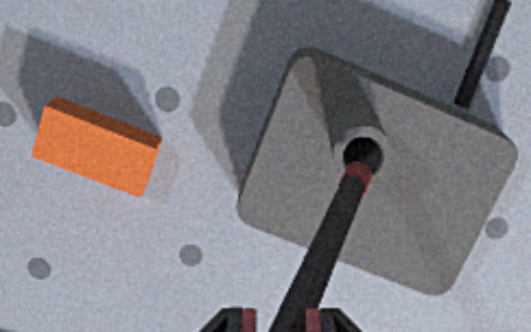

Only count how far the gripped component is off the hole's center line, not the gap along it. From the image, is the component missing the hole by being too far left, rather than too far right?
Yes
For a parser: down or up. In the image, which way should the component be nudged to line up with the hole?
up
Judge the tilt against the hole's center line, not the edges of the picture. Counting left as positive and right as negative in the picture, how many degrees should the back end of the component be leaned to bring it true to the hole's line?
-11.1°
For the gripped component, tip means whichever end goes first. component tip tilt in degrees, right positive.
11.1
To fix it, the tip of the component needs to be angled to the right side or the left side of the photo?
It needs to be angled to the left side.
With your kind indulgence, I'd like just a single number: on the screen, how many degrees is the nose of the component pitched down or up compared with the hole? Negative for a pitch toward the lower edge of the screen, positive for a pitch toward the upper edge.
+2.1°
